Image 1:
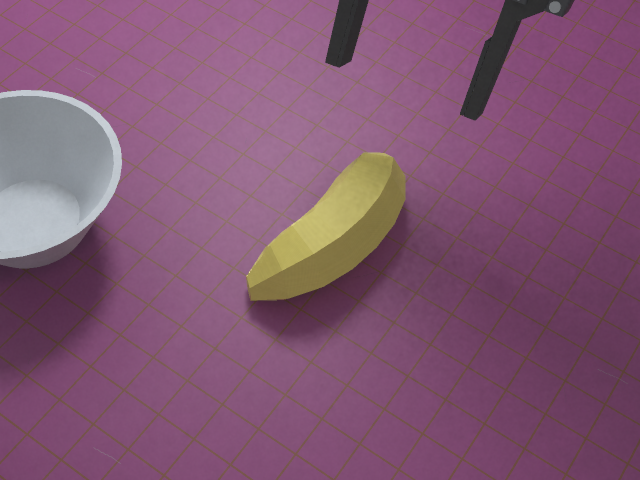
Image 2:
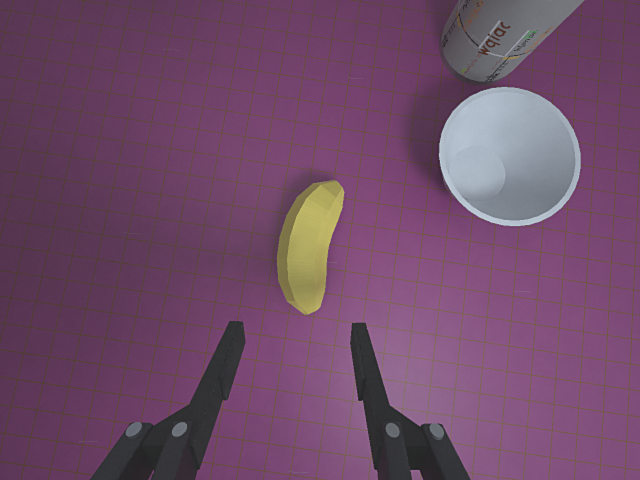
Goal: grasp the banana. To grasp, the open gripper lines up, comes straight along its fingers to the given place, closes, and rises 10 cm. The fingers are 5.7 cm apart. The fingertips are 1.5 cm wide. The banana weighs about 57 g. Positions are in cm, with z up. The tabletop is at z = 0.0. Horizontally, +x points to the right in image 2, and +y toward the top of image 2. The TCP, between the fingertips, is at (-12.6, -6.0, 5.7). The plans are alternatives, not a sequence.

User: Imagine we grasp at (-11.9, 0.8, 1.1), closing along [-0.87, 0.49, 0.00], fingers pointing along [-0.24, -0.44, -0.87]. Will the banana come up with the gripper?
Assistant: Yes.

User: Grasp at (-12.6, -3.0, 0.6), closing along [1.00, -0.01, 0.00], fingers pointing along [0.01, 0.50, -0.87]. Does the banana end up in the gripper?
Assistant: Yes

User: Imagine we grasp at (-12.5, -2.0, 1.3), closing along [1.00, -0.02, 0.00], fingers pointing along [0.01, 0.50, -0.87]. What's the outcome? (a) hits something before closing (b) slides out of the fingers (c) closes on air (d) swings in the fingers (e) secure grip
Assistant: e

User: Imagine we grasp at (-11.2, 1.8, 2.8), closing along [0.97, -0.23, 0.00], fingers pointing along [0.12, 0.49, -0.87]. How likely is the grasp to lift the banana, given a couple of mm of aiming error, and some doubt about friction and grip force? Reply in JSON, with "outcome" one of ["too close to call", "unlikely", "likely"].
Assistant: {"outcome": "too close to call"}

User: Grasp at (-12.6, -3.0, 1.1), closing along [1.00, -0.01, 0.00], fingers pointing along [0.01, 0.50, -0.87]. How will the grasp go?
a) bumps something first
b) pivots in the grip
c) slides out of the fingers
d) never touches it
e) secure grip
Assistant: e
